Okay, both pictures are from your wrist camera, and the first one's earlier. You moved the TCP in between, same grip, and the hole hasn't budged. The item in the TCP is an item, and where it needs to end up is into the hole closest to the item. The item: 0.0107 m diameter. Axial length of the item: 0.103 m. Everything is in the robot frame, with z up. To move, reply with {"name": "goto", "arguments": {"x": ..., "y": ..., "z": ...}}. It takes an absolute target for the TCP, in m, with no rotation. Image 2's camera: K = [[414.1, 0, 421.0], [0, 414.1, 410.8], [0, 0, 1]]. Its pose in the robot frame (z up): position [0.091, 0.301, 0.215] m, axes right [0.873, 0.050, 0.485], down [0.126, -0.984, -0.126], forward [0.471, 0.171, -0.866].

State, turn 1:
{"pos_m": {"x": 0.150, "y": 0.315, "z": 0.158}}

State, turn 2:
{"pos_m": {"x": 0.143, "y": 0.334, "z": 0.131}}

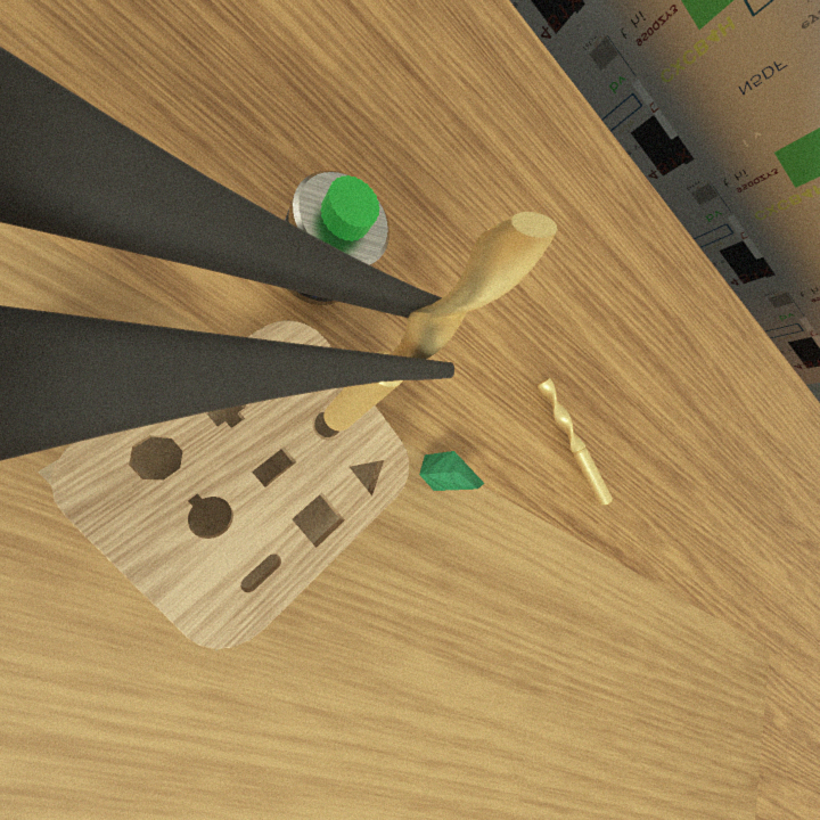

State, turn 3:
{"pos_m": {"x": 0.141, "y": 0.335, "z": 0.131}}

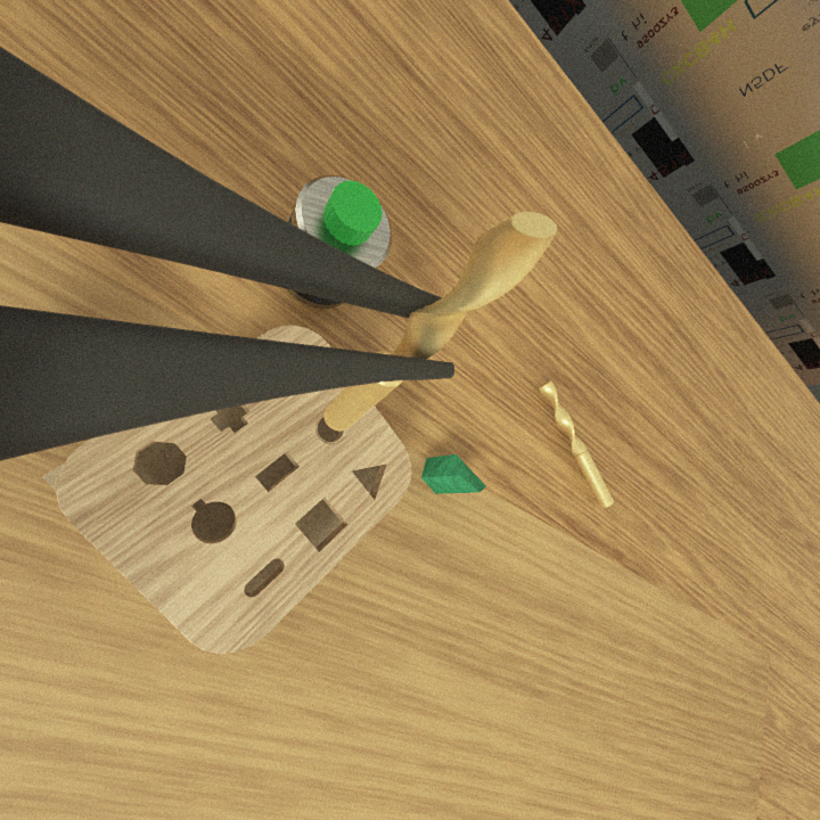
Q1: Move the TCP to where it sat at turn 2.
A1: {"name": "goto", "arguments": {"x": 0.143, "y": 0.334, "z": 0.131}}
